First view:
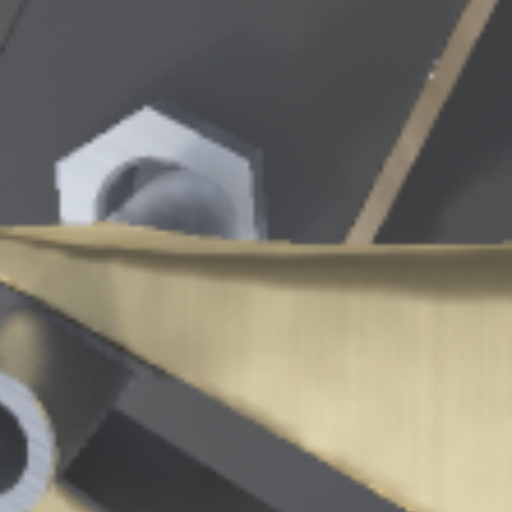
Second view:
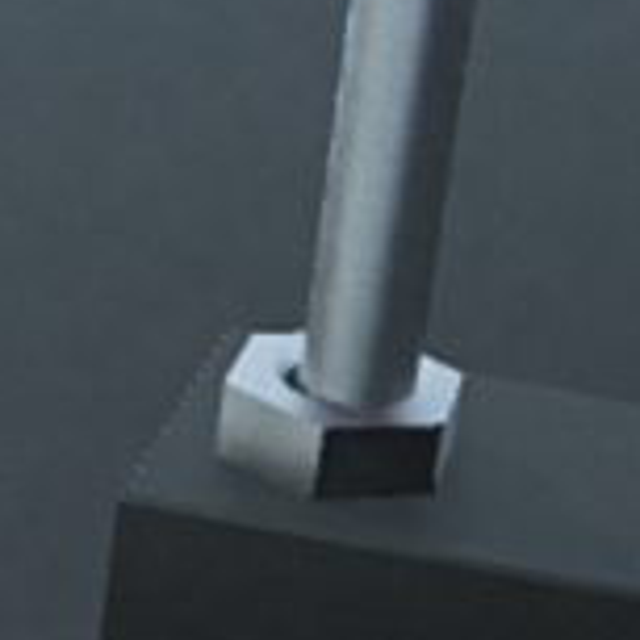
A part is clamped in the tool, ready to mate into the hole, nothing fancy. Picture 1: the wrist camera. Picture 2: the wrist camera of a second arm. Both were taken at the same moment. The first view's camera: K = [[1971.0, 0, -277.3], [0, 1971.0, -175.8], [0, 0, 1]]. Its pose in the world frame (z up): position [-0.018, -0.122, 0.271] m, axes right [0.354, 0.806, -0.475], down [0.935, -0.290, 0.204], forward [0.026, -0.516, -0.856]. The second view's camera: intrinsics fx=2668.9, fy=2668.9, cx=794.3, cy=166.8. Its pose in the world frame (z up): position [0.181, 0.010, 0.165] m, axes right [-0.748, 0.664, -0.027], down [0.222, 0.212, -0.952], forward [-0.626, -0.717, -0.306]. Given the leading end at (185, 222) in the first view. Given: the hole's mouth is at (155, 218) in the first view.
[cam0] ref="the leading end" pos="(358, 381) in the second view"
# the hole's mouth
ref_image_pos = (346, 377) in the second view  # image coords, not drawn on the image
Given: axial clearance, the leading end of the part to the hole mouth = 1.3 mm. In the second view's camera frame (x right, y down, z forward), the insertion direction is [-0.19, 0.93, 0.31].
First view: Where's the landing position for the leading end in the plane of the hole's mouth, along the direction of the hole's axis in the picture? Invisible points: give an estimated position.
(187, 220)
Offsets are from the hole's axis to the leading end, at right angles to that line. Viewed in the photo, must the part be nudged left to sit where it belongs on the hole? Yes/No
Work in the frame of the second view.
Yes
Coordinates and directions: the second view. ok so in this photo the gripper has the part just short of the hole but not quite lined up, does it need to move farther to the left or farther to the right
farther to the left
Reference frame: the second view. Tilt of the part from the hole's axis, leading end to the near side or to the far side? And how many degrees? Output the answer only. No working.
0 degrees
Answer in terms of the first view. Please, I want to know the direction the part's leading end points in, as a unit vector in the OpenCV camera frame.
[0.40, -0.02, 0.92]
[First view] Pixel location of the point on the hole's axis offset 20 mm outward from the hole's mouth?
(118, 253)
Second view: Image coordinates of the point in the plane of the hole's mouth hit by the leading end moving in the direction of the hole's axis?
(356, 393)
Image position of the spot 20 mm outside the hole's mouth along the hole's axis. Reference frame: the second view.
(374, 197)
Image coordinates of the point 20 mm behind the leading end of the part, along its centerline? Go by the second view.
(385, 198)
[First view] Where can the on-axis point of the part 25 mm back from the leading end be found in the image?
(140, 271)
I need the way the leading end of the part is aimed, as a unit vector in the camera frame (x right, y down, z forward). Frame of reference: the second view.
[-0.18, 0.93, 0.31]
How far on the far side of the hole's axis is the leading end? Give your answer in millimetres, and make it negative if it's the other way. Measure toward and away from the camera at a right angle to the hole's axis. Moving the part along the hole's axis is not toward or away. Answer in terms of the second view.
-3
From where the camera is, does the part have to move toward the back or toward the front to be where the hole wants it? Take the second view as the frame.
back
